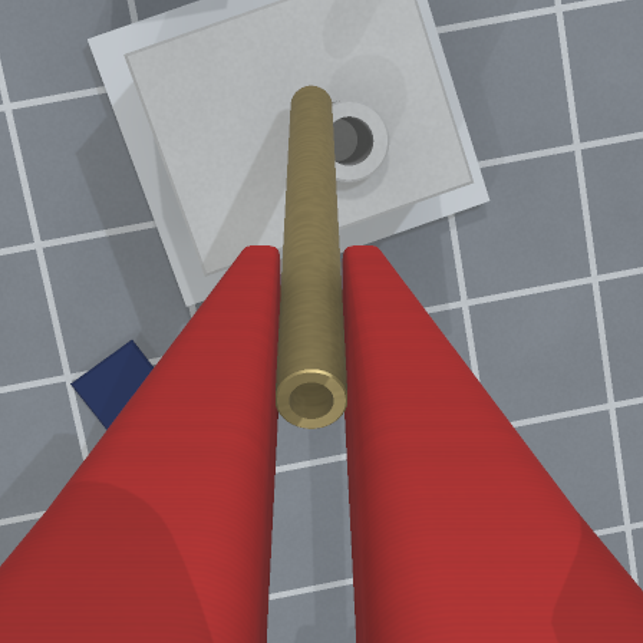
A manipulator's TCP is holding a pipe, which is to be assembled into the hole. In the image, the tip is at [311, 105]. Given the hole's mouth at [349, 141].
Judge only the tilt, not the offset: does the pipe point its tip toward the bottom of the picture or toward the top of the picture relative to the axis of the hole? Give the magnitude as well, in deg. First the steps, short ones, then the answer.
Tip at [311, 105]
50 mm back along its center line: [311, 243]
If it were straight, that would be at [337, 94]
The difference has a component of 149.4 px toward the bottom of the picture
At about 8.5 px/mm, that's 149.4 / 8.5 = 17.6 mm
Its rear end leans asin(17.6 / 50) = 21° that way, so its tip points toward the top of the picture
=> up, 21°
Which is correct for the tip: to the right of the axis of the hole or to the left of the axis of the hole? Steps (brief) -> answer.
Tip at [311, 105], hole at [349, 141]
Gap along the axis ≈ 2.7 mm
Pushed straight in, it lands at [310, 106]
Its miss has a component of 39.0 px left
Scale that way ≈ 5.96 px/mm
Offset = 39.0 / 5.96 = 6.5 mm
=> left
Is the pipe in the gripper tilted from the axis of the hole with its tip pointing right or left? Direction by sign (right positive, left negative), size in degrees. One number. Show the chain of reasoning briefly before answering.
Tip at [311, 105]
50 mm back along its center line: [311, 243]
If it were straight, that would be at [337, 94]
The difference has a component of 23.9 px left
At about 8.43 px/mm, that's 23.9 / 8.43 = 2.8 mm
Its rear end leans asin(2.8 / 50) = 3° that way, so its tip points right
=> 3
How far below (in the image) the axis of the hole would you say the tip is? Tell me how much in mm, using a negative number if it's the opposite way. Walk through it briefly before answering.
Tip at [311, 105], hole at [349, 141]
Gap along the axis ≈ 2.7 mm
Pushed straight in, it lands at [310, 106]
Its miss has a component of 35.0 px toward the top of the picture
Scale that way ≈ 6.06 px/mm
Offset = 35.0 / 6.06 = 5.8 mm
=> -5.8
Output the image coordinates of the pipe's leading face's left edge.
[290, 105]
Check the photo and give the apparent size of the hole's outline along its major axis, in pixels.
49 px
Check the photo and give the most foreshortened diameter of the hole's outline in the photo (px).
48 px
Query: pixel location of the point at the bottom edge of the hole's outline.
[349, 165]
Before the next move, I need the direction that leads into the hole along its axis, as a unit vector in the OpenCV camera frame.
[-0.06, -0.16, 0.99]
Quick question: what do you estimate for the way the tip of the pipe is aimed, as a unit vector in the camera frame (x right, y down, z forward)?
[0.00, -0.49, 0.87]
